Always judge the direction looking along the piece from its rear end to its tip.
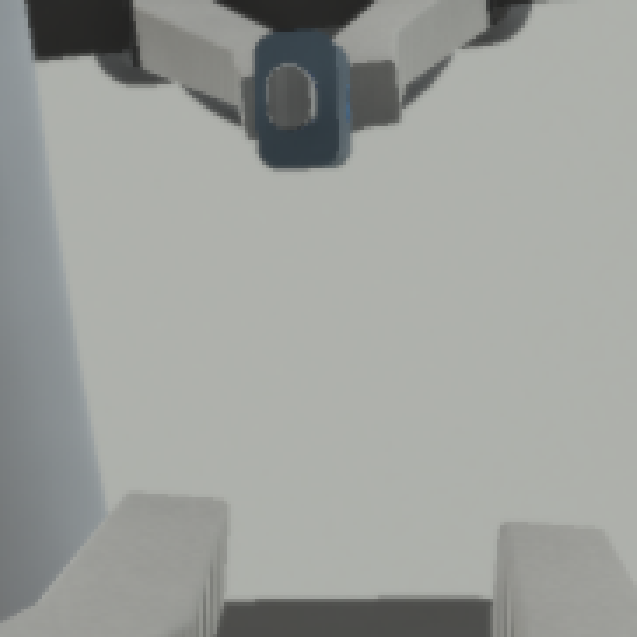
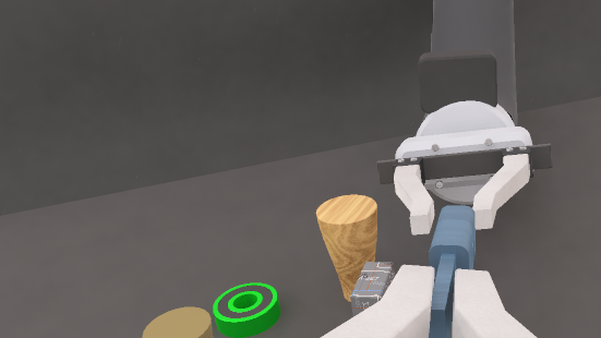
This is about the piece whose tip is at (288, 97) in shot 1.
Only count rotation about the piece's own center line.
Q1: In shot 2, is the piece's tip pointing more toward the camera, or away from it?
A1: away

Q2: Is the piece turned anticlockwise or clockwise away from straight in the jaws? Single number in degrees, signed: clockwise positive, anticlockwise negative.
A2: -5

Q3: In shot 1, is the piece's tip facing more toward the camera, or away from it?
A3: toward
